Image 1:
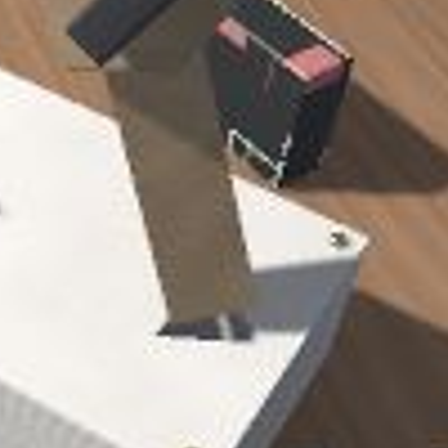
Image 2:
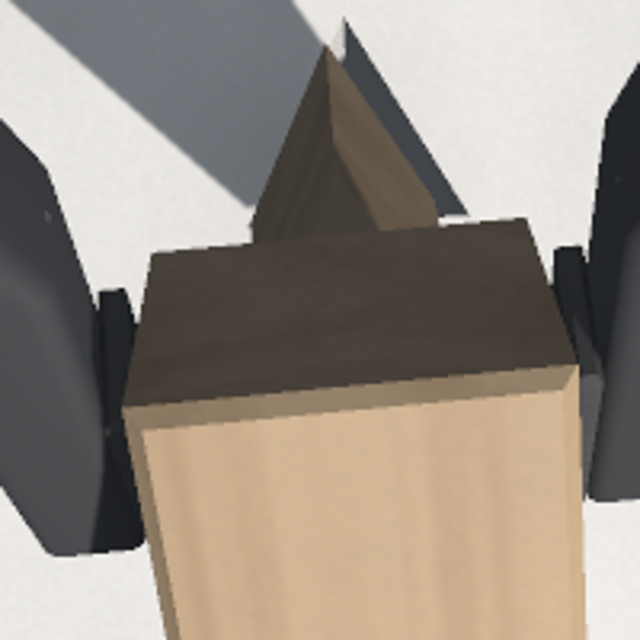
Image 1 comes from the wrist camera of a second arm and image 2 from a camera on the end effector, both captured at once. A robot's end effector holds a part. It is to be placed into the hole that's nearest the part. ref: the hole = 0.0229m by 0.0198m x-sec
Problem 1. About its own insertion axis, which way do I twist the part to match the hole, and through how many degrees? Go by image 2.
Clockwise, through 2 degrees.
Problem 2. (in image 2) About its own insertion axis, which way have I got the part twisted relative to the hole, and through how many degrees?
Counterclockwise, through 2 degrees.
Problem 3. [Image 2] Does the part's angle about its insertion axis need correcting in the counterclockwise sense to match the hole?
No.
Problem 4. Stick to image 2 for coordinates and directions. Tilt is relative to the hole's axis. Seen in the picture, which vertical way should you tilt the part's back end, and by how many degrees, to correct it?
Up, 22°
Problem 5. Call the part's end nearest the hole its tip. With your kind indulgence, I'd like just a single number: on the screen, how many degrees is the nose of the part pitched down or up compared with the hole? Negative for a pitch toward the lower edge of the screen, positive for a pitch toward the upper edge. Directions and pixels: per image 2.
+22°
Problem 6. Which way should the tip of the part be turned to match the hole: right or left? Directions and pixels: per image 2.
Right
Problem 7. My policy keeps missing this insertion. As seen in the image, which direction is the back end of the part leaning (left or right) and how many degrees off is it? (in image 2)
Right, 2 degrees
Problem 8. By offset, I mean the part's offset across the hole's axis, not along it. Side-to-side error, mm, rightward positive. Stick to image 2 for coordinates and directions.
-2 mm
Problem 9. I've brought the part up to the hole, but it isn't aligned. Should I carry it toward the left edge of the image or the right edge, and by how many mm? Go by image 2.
The right edge, 2 mm
